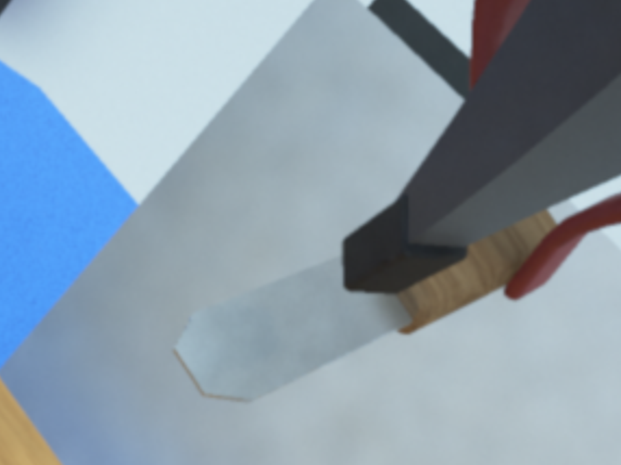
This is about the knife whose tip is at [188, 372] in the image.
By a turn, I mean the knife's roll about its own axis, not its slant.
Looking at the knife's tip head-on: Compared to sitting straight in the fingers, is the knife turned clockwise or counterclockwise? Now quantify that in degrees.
12° clockwise

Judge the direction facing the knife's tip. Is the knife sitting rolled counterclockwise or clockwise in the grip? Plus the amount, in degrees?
12° clockwise

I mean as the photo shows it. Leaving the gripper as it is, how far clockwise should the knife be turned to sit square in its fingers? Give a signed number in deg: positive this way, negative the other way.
-12
